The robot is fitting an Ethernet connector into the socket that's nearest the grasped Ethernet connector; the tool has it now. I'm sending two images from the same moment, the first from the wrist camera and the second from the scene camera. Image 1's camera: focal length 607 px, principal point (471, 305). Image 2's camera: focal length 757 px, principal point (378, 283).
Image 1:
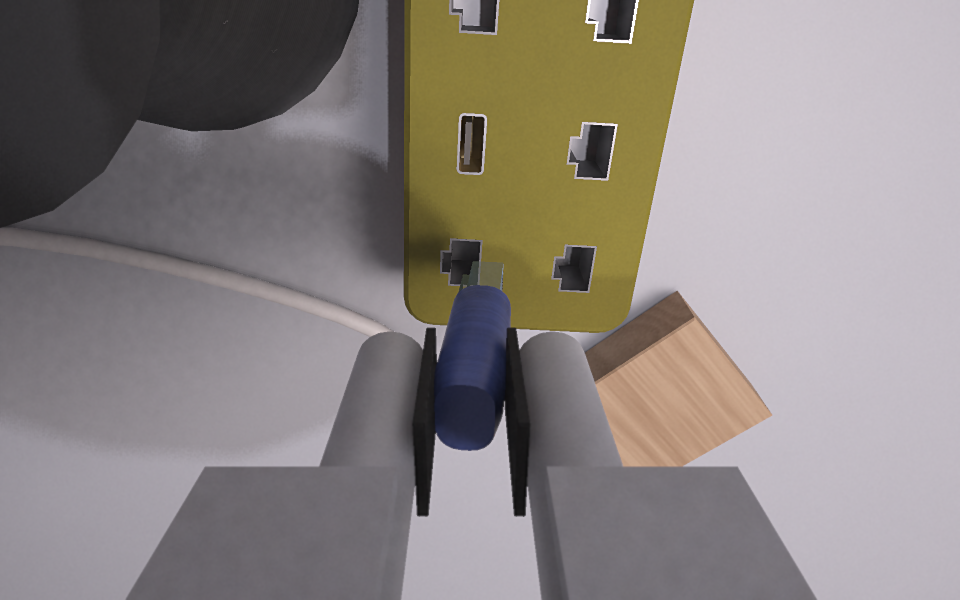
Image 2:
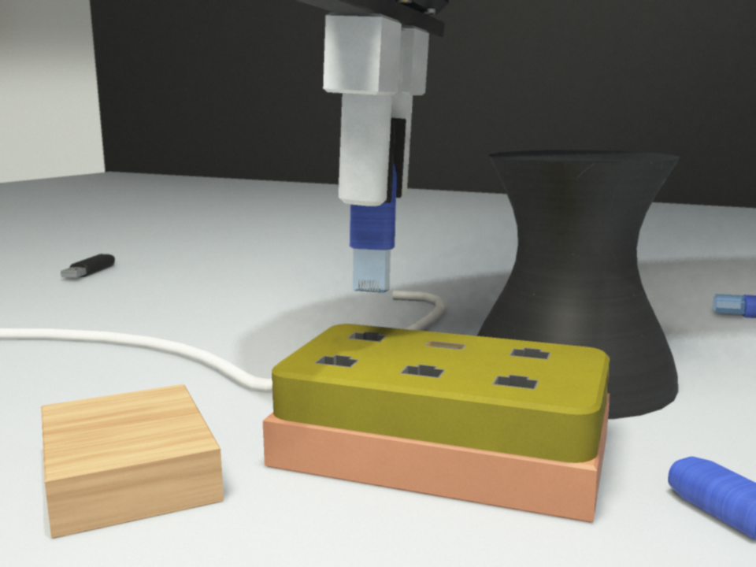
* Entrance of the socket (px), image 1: (464, 263)

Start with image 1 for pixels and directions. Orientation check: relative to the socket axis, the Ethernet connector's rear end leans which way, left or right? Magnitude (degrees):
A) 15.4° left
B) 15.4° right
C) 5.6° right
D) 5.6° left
D

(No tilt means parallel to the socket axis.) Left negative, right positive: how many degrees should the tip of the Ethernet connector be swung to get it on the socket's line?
-5.6°
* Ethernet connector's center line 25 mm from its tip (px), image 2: (372, 219)
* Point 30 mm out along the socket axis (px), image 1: (463, 323)
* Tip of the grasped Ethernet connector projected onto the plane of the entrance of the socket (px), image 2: (371, 342)

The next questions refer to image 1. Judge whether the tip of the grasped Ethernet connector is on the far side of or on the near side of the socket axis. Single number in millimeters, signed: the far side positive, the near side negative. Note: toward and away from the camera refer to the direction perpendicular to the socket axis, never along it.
-3.4

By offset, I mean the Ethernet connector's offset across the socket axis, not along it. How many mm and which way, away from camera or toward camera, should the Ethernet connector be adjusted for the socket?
3.4 mm away from the camera.
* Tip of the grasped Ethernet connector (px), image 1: (487, 285)
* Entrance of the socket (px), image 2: (366, 337)

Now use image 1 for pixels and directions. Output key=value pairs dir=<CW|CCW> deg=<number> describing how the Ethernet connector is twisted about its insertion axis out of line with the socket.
dir=CCW deg=3.2

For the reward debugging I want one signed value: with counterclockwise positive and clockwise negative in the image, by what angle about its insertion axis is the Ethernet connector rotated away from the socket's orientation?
3.2°

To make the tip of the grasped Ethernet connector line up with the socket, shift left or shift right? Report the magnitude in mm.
Left, 5.4 mm

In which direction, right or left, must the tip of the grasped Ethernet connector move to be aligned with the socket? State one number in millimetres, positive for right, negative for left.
-5.4
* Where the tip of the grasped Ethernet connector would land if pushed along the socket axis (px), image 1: (486, 250)
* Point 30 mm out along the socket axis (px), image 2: (366, 256)
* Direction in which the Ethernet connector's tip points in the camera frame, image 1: [0.10, -0.48, 0.87]
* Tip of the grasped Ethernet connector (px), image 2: (371, 290)

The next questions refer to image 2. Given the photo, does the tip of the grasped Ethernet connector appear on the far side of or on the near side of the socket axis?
Near side

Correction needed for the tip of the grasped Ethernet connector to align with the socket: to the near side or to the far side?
Far side
